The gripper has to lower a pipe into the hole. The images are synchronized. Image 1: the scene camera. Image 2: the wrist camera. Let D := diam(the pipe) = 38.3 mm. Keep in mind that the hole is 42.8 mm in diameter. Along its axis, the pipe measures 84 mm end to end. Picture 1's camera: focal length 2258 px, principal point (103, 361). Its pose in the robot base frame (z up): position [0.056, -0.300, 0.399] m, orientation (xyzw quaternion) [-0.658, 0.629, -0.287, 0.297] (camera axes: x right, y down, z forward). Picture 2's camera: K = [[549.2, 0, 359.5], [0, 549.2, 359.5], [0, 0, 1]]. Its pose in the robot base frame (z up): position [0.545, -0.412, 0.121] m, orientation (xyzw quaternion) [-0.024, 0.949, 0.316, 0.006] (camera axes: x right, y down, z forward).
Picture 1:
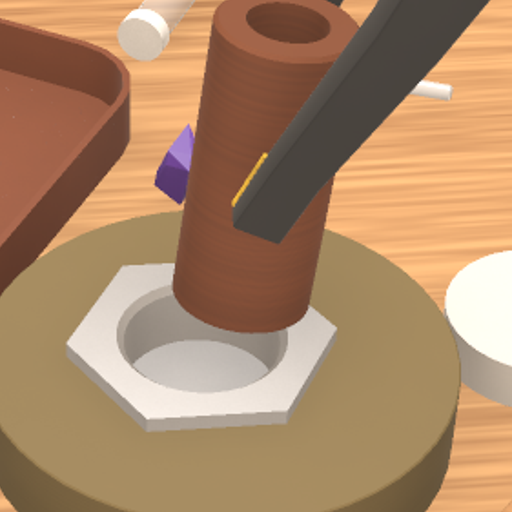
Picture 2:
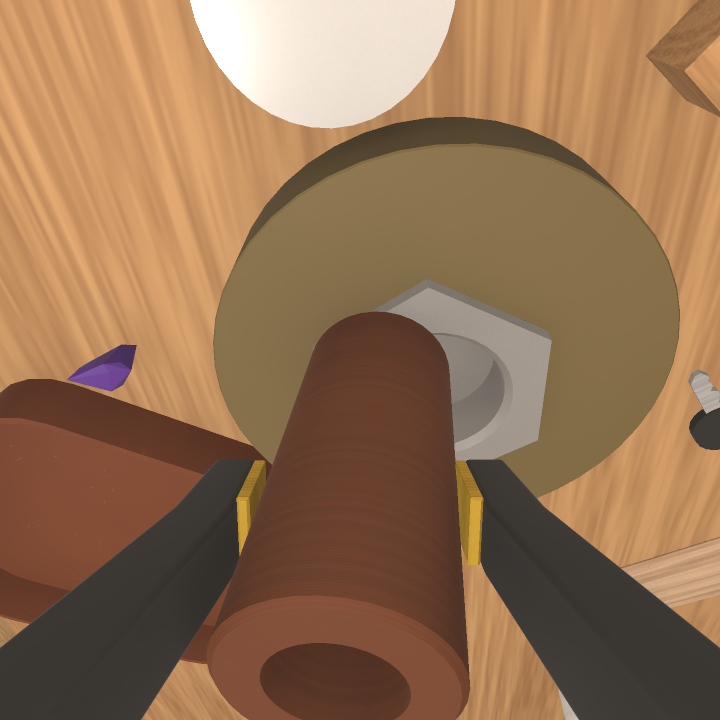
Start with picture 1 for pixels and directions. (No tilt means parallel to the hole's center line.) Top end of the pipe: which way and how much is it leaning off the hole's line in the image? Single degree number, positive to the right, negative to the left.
6°

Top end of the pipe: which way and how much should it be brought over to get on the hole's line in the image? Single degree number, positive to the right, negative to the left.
-6°

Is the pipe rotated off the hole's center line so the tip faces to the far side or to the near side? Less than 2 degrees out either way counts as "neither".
near side

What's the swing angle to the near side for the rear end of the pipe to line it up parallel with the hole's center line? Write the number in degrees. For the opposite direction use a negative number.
5

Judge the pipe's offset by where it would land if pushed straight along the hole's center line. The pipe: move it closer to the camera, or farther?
Closer
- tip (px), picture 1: (240, 292)
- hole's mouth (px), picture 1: (202, 335)
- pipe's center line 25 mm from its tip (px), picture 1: (254, 217)
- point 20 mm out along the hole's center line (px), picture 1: (204, 278)
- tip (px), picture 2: (379, 374)
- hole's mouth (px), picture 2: (430, 399)
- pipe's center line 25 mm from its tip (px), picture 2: (371, 431)
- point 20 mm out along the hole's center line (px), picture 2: (436, 450)
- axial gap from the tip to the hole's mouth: 2.6 mm
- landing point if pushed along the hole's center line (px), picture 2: (378, 368)
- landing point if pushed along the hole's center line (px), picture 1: (240, 300)
